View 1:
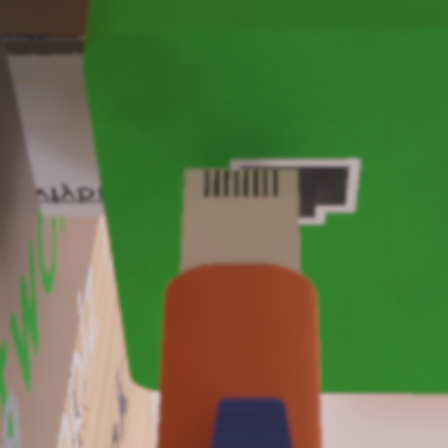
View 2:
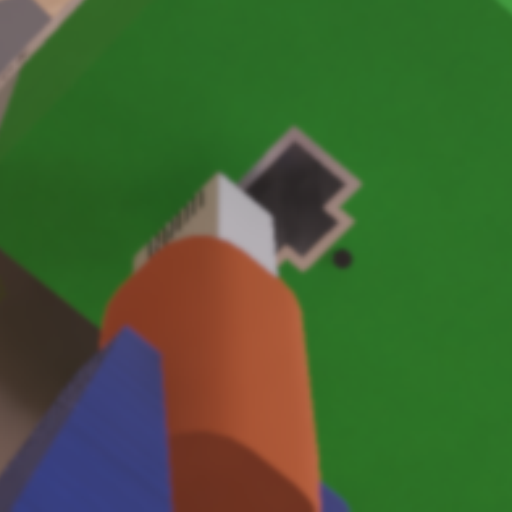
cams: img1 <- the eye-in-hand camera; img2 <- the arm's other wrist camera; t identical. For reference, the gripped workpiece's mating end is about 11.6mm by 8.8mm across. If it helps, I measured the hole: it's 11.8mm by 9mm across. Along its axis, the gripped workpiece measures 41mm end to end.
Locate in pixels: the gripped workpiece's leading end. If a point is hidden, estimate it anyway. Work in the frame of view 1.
[241, 188]
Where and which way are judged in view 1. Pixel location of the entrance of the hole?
[293, 186]
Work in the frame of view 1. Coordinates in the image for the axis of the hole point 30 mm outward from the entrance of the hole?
[300, 425]
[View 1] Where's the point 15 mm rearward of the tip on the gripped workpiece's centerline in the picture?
[240, 304]
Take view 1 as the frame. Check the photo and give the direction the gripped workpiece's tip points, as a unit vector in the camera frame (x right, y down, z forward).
[0.04, -0.80, 0.59]
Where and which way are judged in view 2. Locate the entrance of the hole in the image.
[278, 204]
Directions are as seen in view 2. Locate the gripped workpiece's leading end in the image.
[202, 235]
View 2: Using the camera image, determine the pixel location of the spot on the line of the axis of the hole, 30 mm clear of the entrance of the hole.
[297, 383]
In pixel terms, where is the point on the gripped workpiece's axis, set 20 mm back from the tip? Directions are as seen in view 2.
[201, 354]
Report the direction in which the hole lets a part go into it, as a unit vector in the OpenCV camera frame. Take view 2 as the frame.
[0.00, -0.24, 0.97]
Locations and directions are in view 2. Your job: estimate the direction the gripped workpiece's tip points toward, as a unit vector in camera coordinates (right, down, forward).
[0.00, -0.24, 0.97]
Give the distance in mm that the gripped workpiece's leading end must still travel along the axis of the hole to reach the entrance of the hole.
4 mm
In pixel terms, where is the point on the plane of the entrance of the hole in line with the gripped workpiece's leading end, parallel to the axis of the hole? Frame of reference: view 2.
[203, 215]
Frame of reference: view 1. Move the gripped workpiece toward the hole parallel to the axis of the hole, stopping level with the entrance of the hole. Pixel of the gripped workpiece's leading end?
[241, 158]
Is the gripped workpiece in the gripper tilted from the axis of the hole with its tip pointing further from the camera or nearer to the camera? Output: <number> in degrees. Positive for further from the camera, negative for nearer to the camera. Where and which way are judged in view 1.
0.0
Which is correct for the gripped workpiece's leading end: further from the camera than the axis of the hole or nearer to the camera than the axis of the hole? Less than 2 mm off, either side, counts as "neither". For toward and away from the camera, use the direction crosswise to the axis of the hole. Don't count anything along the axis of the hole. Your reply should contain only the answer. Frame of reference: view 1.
nearer
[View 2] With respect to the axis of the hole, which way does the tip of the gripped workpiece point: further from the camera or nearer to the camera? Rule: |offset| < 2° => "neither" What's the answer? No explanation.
neither
